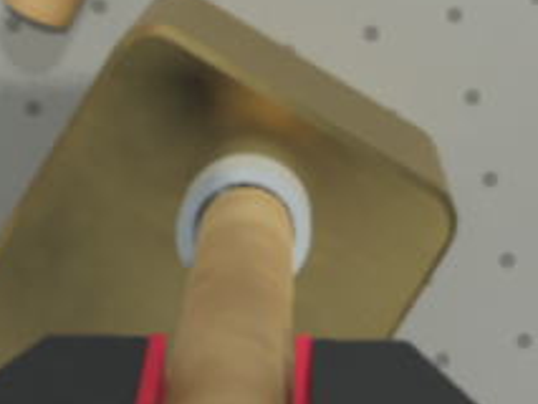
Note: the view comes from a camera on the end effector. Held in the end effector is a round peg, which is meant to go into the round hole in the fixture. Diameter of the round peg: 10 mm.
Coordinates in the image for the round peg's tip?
(246, 233)
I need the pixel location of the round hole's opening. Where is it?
(243, 233)
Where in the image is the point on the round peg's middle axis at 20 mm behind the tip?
(237, 313)
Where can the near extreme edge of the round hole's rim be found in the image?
(252, 182)
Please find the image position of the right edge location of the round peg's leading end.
(291, 240)
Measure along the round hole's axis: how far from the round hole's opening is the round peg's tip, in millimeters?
10 mm
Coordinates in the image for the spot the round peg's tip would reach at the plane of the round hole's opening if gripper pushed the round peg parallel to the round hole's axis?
(251, 203)
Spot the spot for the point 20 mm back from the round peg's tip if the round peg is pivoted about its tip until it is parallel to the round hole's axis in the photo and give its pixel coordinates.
(232, 311)
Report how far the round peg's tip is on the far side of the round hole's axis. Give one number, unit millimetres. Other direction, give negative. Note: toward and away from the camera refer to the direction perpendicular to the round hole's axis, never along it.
-4
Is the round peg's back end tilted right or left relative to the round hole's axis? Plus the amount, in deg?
1 deg right
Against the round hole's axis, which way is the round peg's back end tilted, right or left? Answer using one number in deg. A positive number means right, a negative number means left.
1
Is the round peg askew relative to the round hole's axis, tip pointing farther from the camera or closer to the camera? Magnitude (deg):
0 deg
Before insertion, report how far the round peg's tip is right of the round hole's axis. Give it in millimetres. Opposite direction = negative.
0
